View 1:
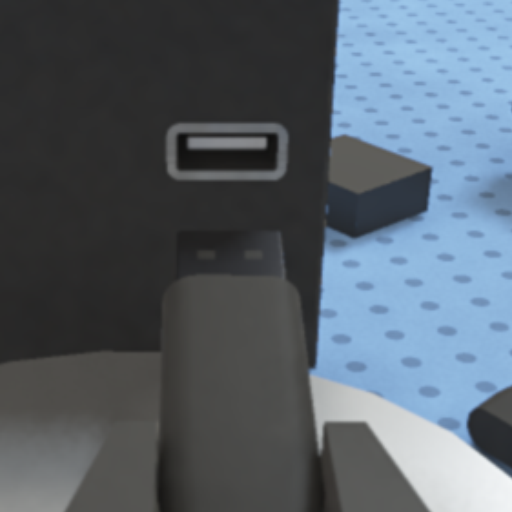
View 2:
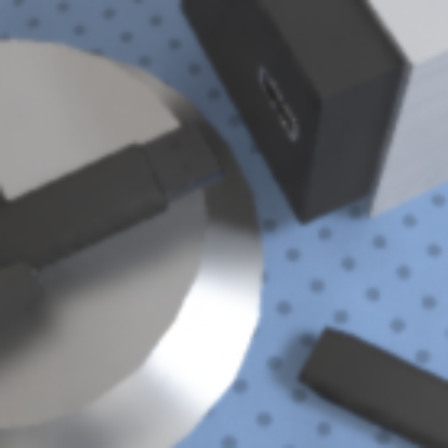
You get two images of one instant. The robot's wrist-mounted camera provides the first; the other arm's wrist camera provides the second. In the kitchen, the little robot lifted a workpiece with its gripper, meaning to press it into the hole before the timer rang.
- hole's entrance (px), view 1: [227, 152]
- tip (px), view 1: [228, 246]
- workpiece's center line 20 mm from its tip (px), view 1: [233, 343]
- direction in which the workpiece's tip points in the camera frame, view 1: [0.00, -0.60, 0.80]
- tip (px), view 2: [210, 148]
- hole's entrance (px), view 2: [278, 103]
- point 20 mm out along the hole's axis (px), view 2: [180, 145]
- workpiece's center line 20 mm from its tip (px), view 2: [114, 193]
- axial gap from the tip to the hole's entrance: 14.2 mm
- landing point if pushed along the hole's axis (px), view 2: [276, 119]
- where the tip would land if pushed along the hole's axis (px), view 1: [225, 199]
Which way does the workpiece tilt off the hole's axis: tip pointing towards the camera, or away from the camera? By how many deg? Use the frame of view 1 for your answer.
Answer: 4.9 degrees towards
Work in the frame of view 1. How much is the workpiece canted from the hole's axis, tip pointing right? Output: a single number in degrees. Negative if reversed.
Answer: 0.5
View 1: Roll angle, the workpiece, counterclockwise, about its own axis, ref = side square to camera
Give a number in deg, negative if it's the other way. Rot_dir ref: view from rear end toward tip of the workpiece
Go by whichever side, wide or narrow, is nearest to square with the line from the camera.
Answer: -3.6
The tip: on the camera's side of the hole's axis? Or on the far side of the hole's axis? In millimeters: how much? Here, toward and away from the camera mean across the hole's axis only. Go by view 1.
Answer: 6.3 mm to the far side
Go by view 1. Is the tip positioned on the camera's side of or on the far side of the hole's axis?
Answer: far side
